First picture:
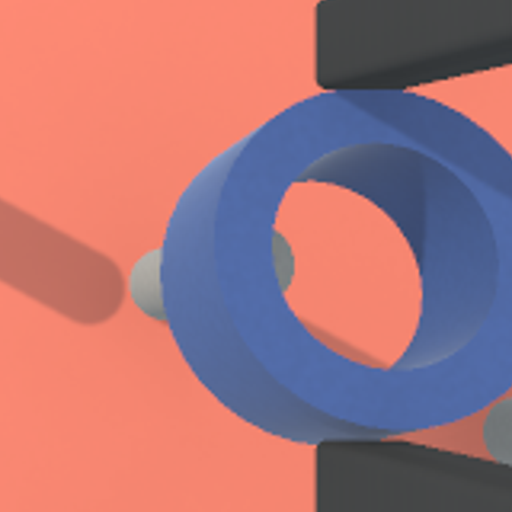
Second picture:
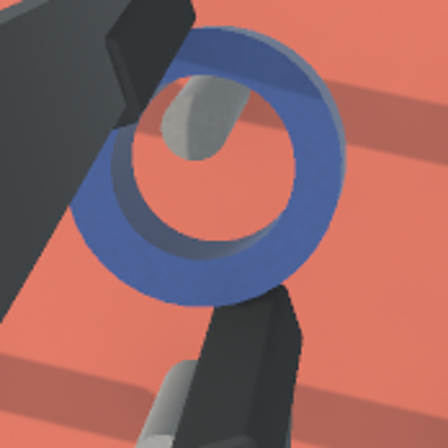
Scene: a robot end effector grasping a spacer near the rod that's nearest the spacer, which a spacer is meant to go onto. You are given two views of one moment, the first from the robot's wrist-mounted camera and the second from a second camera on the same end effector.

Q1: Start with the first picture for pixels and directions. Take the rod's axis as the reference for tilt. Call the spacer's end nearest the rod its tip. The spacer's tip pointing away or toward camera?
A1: toward
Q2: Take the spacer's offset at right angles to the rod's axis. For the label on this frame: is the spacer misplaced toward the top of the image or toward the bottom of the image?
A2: Bottom
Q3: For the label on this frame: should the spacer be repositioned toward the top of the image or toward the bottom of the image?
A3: Top
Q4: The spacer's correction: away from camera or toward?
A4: Toward the camera.
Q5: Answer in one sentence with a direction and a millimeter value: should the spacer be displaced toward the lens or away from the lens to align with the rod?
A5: It should be displaced 2.2 mm toward the lens.
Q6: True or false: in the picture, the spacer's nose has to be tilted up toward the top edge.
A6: True
